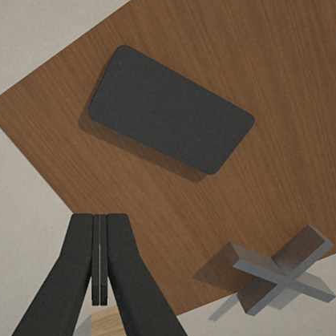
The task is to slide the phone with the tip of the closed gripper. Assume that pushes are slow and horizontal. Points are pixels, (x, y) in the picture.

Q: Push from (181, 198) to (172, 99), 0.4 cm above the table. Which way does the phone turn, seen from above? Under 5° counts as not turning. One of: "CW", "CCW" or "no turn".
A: CCW
